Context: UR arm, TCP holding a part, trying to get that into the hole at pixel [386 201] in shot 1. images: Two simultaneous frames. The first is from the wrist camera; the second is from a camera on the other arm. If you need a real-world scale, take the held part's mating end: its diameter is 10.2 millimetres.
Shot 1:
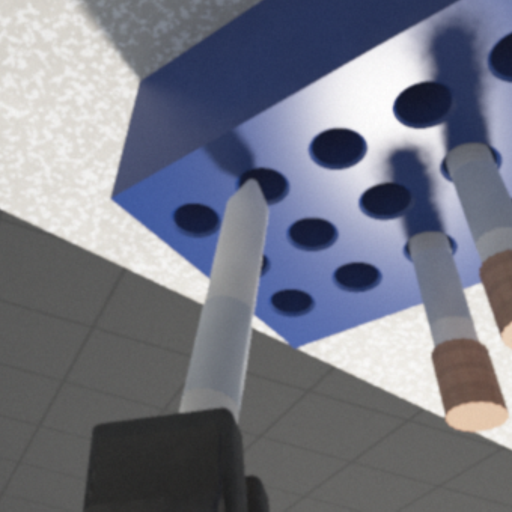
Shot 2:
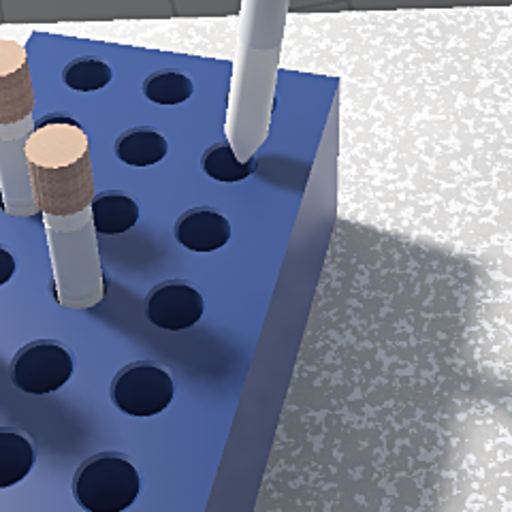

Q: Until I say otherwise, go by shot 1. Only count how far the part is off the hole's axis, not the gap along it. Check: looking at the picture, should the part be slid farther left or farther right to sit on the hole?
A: Farther right
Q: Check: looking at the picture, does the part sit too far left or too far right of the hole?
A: Too far left
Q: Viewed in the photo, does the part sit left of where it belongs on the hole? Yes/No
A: Yes
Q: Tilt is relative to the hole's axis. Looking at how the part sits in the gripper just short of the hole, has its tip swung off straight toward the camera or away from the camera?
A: Its tip has swung 5° away from the camera.
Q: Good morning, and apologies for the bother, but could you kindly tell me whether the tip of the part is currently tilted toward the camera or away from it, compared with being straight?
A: Away
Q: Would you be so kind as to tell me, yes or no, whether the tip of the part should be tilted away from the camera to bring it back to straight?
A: No
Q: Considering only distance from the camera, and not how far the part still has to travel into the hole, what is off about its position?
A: It is too close to the camera
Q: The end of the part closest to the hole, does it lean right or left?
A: It leans right.
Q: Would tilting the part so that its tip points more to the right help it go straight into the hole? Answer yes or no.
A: no
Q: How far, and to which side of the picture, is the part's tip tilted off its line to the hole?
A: 7° to the right
